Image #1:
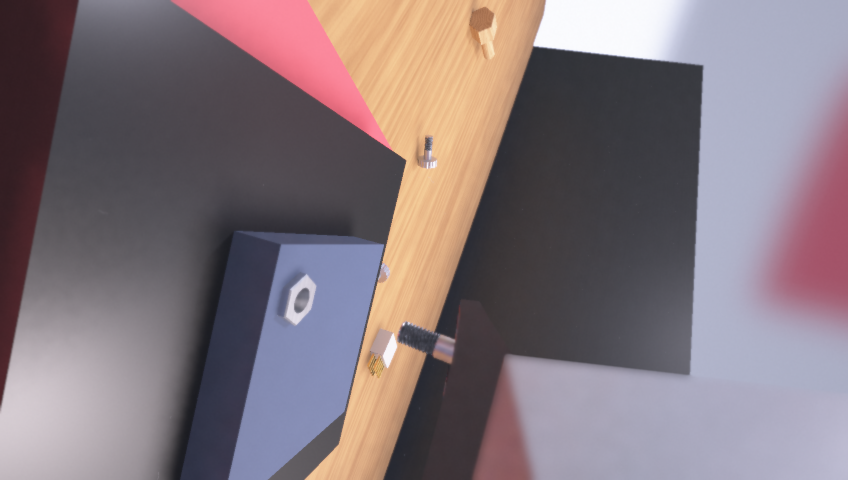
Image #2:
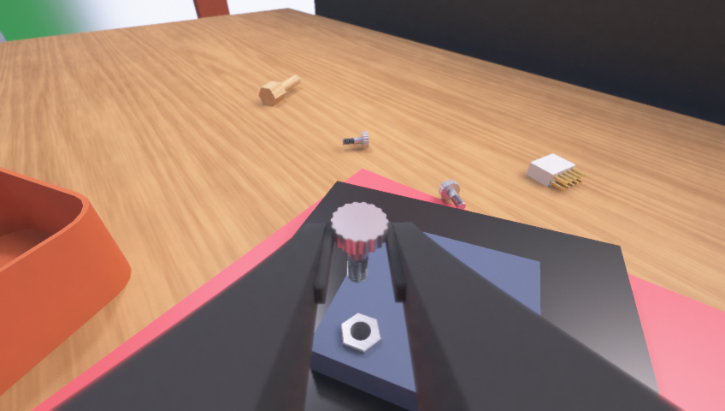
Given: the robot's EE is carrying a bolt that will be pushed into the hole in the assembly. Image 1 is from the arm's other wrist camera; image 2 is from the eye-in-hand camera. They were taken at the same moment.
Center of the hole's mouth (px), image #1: (302, 300)
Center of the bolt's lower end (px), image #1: (401, 331)
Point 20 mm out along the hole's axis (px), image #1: (366, 321)
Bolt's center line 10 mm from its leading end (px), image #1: (437, 345)
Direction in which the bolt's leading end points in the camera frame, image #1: [-0.92, -0.29, 0.27]
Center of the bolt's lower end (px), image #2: (357, 275)
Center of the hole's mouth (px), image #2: (360, 330)
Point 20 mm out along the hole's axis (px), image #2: (360, 295)
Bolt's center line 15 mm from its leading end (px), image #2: (358, 239)
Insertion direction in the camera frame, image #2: [0.00, 0.78, 0.62]
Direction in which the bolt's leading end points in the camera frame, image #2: [-0.04, 0.76, 0.65]
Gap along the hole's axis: 30.1 mm
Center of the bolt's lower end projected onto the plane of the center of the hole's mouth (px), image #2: (358, 331)
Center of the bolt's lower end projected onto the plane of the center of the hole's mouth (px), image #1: (301, 298)

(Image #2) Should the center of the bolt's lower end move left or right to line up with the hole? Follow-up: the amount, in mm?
0.8 mm right

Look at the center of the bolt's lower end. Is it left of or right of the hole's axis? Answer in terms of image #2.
Left

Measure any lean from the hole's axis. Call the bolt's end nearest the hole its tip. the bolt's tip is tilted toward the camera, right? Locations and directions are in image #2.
no

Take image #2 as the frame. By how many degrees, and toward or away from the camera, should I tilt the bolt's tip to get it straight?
2 degrees, toward the camera.

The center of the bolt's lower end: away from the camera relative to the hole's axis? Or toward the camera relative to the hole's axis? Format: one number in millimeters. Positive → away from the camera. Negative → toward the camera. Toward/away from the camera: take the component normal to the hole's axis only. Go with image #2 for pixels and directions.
-0.3

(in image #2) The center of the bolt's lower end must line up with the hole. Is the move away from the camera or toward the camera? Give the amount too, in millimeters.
0.3 mm away

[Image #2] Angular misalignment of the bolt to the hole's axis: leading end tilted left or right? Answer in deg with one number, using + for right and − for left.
-2

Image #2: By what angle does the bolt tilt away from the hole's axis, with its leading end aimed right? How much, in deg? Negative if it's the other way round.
-2
